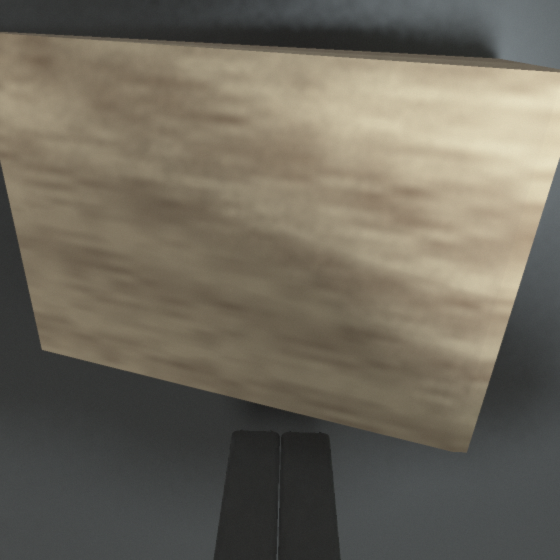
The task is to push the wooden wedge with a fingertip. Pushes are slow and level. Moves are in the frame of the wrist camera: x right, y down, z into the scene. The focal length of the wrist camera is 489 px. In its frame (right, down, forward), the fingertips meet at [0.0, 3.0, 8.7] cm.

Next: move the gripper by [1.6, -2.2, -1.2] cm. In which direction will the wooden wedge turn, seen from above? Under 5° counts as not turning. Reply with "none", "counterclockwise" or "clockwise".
counterclockwise
